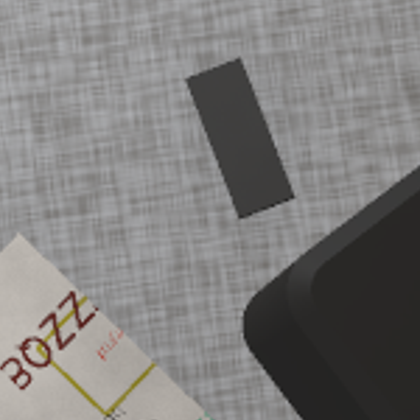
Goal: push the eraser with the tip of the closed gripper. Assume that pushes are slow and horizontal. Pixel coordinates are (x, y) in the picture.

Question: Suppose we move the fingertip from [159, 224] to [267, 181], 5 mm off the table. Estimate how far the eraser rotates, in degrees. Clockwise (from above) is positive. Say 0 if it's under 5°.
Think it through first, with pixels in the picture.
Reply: In the picture, it goes mostly right.
The center of mass is at [240, 139].
The push's line passes below the center of mass.
Pushing right, below the center of mass, turns it counterclockwise.
Answer: -33
